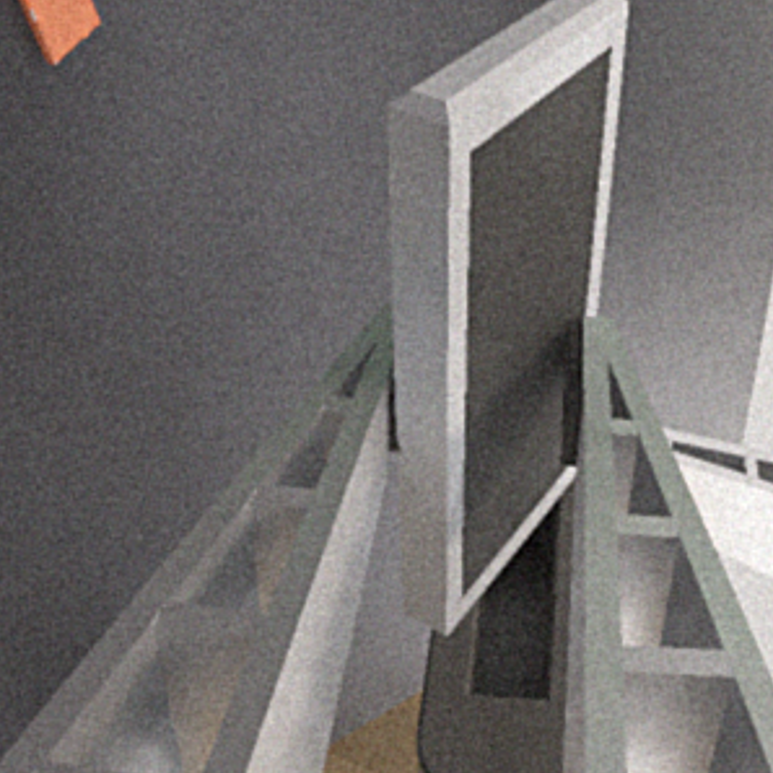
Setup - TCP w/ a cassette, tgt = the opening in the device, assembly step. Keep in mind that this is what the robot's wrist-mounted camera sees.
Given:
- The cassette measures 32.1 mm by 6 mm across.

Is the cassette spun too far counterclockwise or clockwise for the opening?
Clockwise
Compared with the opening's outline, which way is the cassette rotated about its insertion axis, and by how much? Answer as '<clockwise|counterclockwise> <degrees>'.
clockwise 27
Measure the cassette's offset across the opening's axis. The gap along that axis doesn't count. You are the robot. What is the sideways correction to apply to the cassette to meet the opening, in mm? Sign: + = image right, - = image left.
+3.0 mm
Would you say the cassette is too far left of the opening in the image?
Yes
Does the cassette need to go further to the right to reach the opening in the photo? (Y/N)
Y
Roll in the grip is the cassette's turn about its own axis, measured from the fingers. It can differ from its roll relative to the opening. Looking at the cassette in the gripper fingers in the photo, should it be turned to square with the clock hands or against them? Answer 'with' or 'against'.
against
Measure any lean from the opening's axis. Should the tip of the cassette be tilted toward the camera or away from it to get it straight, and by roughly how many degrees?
Away from the camera, 2°
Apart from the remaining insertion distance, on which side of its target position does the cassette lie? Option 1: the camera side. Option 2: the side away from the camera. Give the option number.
1
